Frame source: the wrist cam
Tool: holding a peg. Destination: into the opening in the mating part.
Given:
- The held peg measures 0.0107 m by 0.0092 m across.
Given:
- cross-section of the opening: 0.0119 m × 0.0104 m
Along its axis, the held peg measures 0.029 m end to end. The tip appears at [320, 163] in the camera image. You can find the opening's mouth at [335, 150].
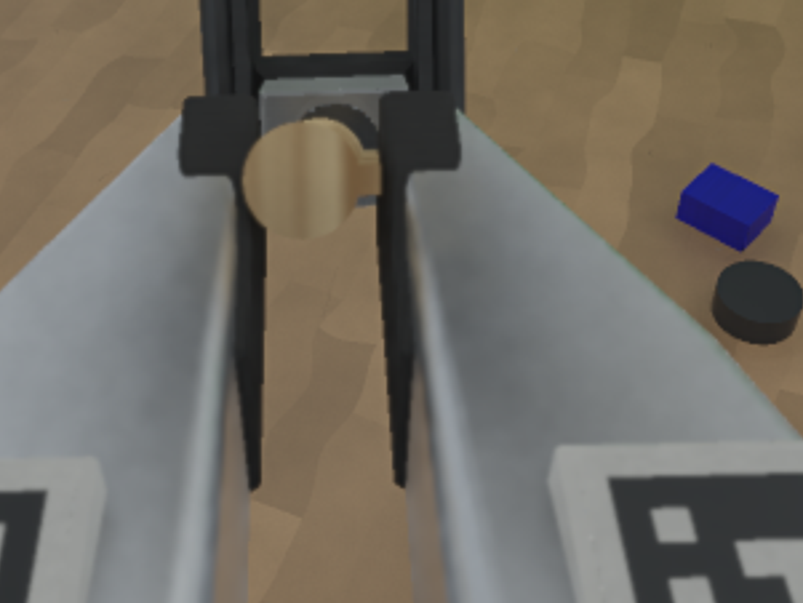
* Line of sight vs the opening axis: 12 deg
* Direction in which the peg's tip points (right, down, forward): [0.05, -0.06, 1.00]
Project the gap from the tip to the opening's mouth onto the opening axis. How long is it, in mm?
Unclear when looking along the axis: roughly 1 to 15 mm. A look from the side would settle it.
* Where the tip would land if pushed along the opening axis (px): [321, 147]
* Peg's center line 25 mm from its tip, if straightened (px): [314, 227]
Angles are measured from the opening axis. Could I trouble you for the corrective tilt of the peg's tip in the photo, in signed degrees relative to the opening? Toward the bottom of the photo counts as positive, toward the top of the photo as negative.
-10°
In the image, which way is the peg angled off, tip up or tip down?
Tip down
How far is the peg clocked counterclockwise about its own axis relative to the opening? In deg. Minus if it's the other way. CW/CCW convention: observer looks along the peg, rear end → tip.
-1
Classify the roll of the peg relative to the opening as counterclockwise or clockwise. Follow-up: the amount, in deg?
Clockwise, 1 deg
